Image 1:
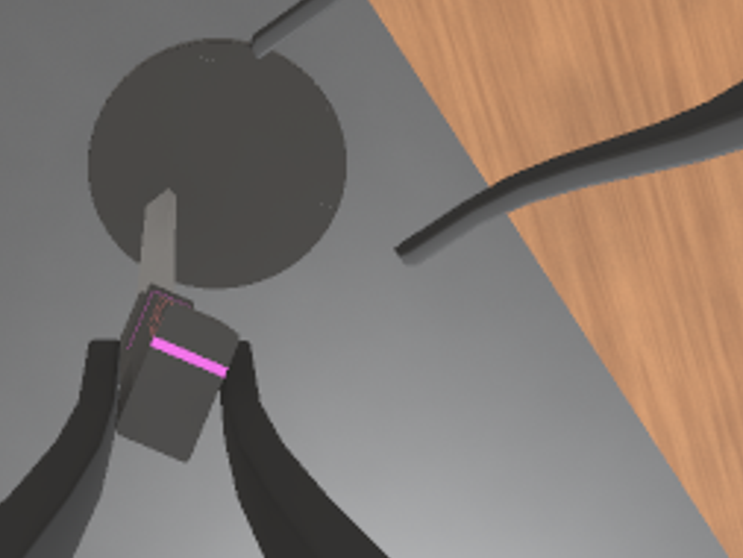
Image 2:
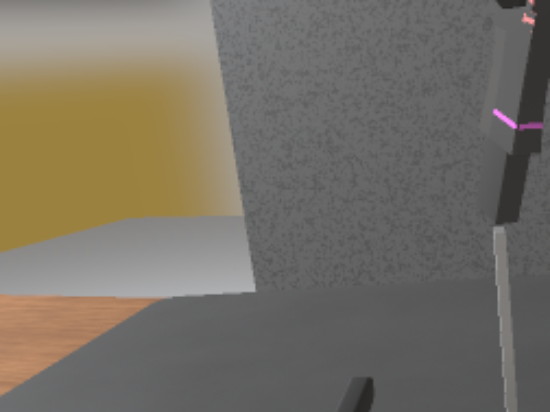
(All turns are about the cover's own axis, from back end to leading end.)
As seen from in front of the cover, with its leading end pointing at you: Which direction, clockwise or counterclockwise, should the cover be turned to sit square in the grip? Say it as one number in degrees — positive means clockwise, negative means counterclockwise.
+23
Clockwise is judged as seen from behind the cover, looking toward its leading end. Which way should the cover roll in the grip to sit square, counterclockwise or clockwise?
Counterclockwise
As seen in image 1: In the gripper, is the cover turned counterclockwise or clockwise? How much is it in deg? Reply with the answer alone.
Clockwise, 23°
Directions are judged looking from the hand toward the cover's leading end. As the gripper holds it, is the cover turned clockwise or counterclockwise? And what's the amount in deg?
Clockwise, 23°
